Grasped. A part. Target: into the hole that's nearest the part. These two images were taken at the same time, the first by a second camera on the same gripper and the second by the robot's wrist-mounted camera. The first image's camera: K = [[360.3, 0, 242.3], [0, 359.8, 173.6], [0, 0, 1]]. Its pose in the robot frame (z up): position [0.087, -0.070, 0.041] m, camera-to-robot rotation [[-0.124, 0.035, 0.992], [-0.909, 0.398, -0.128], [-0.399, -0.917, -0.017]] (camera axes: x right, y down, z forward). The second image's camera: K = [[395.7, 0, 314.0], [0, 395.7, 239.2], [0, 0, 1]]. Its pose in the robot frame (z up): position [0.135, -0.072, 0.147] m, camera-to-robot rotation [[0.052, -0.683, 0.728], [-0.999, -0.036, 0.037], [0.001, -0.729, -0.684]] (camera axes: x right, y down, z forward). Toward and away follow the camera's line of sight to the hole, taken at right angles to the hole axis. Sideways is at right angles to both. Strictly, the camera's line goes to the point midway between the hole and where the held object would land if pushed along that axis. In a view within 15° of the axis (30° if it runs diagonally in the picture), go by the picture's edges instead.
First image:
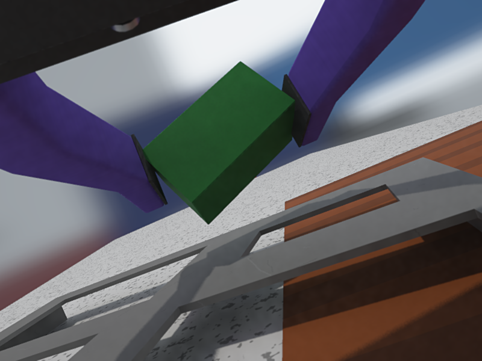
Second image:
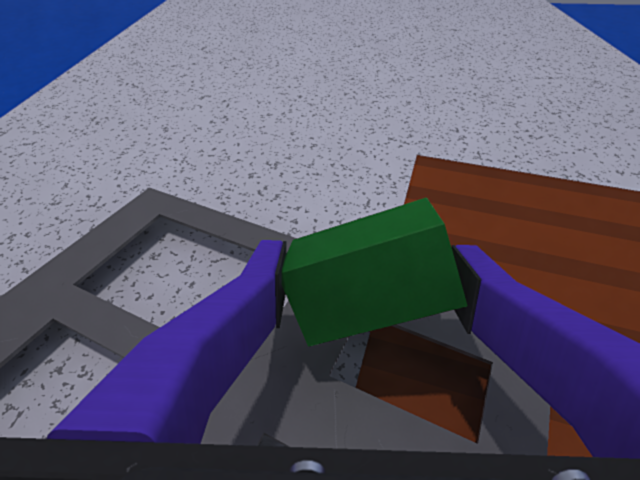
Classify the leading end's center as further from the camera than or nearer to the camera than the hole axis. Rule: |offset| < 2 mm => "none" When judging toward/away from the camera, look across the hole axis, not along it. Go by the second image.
further

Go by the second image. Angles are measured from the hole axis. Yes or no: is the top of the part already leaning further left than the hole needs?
yes

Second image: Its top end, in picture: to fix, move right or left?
right

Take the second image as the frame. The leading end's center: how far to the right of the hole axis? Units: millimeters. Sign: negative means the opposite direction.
-15
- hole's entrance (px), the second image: [411, 368]
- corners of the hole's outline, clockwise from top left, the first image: [259, 231], [385, 183], [400, 200], [239, 258]
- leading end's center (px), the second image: [381, 304]

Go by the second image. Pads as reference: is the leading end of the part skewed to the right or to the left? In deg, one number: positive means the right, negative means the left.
21
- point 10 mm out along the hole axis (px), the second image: [416, 354]
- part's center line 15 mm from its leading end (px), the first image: [221, 143]

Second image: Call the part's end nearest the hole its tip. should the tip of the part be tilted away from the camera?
yes

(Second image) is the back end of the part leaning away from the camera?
yes
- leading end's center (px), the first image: [249, 167]
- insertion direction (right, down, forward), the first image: [0.40, 0.92, 0.02]
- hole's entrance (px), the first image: [317, 218]
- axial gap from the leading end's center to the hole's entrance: 26 mm
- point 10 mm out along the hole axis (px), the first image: [306, 192]

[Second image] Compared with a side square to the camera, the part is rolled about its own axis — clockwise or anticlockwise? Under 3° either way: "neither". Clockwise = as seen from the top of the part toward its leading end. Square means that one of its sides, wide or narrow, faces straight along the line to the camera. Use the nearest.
clockwise
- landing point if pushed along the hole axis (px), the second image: [373, 346]
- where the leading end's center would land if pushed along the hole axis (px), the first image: [277, 231]

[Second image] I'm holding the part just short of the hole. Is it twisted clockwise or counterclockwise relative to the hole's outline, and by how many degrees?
Counterclockwise, 25 degrees.

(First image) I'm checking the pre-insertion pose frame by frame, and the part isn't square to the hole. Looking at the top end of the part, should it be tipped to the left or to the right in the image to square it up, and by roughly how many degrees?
To the right, about 26°
